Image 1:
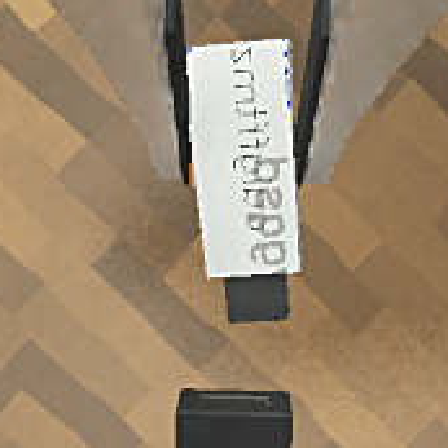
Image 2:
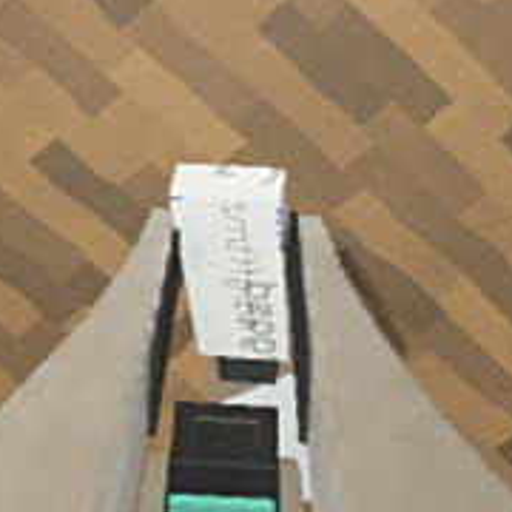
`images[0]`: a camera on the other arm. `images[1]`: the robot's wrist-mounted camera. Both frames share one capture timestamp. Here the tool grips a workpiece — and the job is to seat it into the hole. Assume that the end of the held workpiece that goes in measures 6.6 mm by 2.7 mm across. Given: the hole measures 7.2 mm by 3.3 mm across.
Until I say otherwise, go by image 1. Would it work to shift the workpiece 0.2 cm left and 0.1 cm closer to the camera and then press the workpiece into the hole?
Not yet. Swing the workpiece's rear end 7° right, pivoting on its tip. Roll it 7° counterclockwise, as seen from its rear end. Then make that move, and push it straight in.
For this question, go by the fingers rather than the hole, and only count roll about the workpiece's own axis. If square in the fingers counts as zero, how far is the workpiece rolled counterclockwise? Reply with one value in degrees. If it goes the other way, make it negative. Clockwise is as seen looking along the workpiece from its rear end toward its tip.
-7
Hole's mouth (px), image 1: (234, 400)
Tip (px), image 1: (259, 319)
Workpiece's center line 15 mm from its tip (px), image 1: (247, 183)
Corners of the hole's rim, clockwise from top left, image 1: (202, 395), (266, 396), (267, 405), (201, 403)
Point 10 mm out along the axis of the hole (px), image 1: (236, 312)
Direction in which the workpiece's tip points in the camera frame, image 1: [0.09, 0.98, 0.20]
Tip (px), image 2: (249, 373)
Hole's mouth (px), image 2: (225, 432)
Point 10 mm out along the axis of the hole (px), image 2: (227, 376)
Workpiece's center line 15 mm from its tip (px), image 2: (239, 283)
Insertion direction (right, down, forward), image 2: [-0.03, 0.83, 0.56]
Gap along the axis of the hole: 0.9 cm
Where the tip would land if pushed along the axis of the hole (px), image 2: (246, 423)
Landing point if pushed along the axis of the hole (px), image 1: (256, 397)
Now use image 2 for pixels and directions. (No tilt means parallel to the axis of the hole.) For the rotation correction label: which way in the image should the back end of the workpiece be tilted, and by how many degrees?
Right, 7°
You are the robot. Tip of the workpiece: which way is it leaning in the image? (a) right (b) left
a
